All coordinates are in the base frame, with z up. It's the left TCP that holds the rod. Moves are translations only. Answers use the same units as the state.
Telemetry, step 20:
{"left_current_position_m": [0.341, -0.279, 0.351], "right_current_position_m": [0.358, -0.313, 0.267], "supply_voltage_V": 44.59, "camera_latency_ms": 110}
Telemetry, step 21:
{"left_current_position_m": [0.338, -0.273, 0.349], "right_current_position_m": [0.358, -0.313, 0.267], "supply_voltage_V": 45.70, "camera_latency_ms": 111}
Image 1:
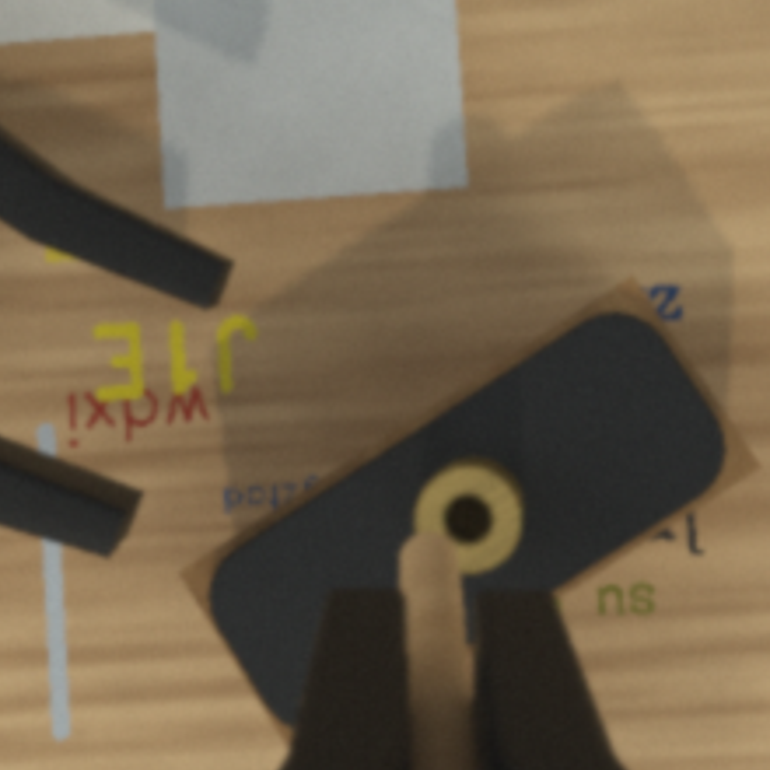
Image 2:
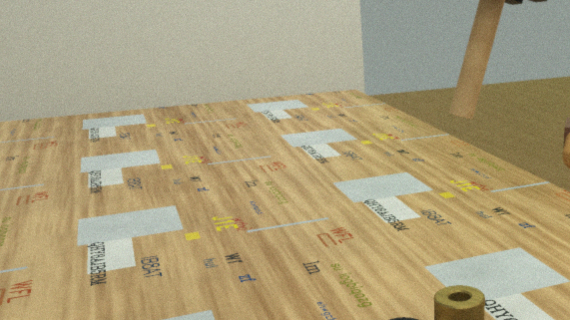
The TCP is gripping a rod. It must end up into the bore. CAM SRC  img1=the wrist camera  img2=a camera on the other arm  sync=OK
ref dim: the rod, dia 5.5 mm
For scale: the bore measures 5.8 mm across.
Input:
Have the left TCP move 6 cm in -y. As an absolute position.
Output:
[0.338, -0.333, 0.349]
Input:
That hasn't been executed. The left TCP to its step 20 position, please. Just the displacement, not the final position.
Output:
[0.003, -0.006, 0.002]
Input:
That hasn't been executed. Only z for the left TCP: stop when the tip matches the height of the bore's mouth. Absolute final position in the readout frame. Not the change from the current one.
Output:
[0.338, -0.273, 0.302]
